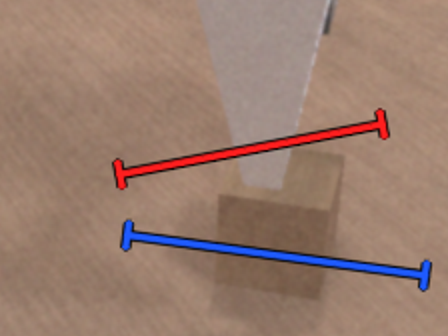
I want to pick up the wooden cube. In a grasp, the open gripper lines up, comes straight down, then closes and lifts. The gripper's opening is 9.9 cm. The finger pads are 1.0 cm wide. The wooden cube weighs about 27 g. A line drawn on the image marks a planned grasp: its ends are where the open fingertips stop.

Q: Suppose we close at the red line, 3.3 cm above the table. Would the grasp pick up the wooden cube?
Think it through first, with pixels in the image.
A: Open fingertips: [119, 174] and [382, 124]
Way in: clear.
The fingers overlap it by 0.2 cm from their tips.
They meet a corner or a slope.
That's too steep for friction to hold.
Answer: No
